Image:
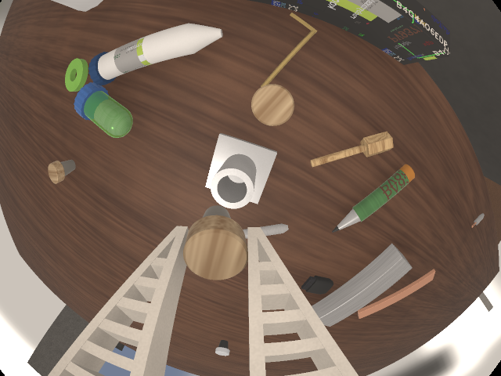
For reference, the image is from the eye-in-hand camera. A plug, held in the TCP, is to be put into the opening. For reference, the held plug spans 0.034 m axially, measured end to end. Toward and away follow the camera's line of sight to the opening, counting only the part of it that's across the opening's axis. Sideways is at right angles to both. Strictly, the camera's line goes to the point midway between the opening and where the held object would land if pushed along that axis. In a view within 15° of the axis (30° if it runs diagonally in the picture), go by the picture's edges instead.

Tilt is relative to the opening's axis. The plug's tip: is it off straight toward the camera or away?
Away, by 9°.
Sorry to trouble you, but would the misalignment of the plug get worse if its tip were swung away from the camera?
Yes
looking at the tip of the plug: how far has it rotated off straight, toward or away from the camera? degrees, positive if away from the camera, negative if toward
+9°
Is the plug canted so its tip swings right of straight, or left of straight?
Left
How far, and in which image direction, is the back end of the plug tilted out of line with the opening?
9° to the right
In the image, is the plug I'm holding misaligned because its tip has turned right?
No
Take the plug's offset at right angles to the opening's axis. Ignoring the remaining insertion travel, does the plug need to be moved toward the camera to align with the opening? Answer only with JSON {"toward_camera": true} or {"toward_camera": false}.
{"toward_camera": true}
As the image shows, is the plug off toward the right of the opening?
No
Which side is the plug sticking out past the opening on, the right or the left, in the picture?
left
